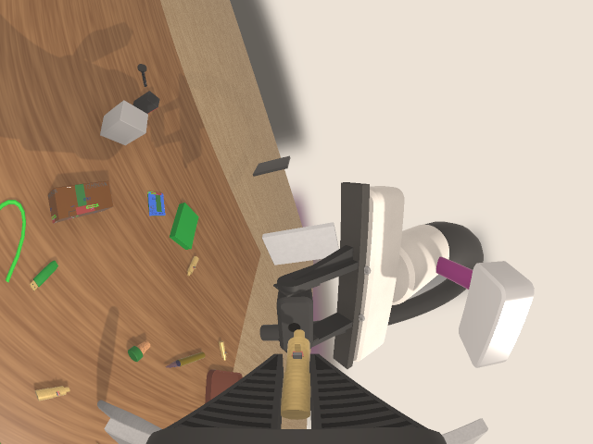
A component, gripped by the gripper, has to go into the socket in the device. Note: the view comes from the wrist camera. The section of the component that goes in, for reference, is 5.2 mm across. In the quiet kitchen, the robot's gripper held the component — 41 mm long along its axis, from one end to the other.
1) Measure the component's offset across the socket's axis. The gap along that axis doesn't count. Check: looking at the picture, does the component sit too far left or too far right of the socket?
Too far right
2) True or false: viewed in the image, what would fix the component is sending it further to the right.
False
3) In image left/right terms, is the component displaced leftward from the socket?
No
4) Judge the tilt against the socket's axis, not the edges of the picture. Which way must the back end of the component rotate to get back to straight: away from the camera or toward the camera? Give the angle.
Toward the camera, 7.8°
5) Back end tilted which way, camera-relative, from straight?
Away from the camera.
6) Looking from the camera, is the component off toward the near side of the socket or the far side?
Near side
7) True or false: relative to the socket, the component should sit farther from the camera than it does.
True
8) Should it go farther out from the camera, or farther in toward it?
Farther out from the camera, 1.4 mm.
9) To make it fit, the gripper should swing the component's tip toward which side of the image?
Left
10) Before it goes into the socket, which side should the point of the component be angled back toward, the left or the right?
It should be angled back toward the left.
